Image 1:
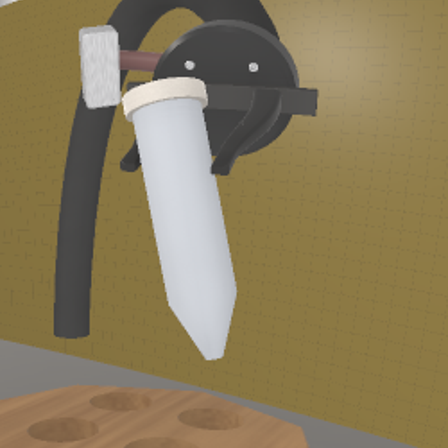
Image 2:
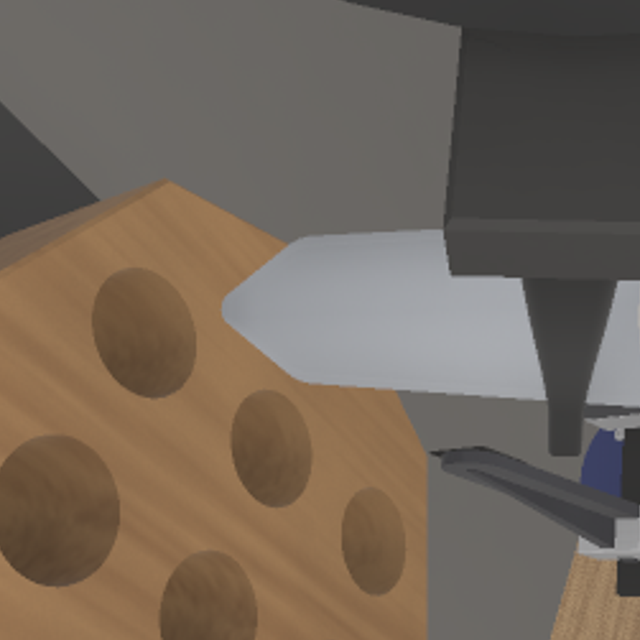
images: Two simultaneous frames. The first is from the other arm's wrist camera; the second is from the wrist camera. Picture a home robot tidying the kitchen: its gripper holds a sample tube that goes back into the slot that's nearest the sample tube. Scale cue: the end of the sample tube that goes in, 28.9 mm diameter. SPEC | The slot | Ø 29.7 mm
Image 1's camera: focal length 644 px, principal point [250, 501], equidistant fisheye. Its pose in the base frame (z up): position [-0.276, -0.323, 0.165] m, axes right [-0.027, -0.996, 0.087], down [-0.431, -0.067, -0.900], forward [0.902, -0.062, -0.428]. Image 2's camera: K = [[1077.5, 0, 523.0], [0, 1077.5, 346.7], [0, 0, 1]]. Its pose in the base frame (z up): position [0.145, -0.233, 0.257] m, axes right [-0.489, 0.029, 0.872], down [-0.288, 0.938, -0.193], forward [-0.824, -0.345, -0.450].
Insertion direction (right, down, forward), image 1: [-0.09, 0.90, 0.43]
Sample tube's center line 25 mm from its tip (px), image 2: [316, 309]
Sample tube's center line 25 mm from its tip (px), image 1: [203, 300]

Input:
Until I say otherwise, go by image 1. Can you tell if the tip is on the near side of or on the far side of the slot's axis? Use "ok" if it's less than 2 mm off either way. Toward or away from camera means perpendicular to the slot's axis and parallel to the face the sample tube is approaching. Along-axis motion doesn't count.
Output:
ok
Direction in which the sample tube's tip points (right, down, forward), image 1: [0.18, 0.93, 0.33]
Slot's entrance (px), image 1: [211, 418]
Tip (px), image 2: [235, 309]
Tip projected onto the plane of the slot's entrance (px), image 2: [144, 334]
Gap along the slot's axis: 27 mm
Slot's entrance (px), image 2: [147, 332]
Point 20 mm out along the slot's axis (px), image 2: [214, 313]

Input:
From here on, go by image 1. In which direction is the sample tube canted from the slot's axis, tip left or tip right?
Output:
Right

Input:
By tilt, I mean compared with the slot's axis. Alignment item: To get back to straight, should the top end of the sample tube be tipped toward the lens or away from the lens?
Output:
The top end should be tipped 6.5° toward the lens.

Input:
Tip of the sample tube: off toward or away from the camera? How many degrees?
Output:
Toward, 6.5°
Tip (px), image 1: [214, 358]
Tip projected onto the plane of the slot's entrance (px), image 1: [210, 417]
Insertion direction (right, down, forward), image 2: [-0.87, 0.19, 0.45]
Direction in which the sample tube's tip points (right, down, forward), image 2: [-0.79, -0.03, 0.61]
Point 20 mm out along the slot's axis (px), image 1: [214, 374]
